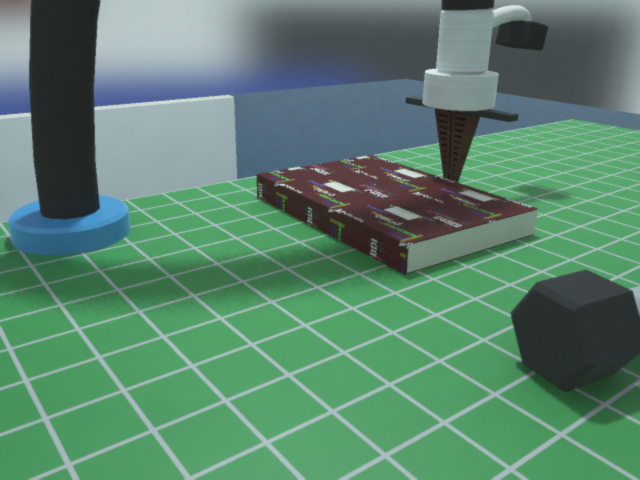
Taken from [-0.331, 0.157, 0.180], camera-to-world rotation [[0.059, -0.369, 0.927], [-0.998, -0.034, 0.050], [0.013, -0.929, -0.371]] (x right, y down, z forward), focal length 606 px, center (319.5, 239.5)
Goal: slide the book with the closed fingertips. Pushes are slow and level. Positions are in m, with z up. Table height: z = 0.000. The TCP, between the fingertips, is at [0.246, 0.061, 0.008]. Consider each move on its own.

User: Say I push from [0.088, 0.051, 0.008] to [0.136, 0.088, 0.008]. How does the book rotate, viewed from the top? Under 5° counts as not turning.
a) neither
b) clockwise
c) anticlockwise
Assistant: a

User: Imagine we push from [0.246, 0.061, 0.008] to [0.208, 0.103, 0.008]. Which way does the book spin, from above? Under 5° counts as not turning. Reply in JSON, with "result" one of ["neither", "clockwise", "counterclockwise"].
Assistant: {"result": "neither"}

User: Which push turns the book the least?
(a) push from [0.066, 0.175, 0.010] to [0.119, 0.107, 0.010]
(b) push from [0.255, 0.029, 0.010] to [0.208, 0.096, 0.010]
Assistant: (b)

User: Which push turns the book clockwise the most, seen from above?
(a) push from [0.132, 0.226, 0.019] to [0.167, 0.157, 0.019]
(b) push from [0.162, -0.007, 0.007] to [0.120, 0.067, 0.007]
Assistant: (b)

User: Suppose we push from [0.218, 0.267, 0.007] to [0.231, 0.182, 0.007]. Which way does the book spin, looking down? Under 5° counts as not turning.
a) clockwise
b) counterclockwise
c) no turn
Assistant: a

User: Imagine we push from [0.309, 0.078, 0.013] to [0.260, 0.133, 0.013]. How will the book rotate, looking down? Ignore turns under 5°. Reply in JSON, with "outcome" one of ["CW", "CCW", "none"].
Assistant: {"outcome": "CCW"}

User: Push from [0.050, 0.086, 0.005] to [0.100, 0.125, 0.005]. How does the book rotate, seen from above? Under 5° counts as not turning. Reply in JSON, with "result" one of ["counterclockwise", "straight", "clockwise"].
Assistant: {"result": "clockwise"}

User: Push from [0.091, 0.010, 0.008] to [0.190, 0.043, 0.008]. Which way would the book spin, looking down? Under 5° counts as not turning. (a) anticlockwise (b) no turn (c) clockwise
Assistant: a
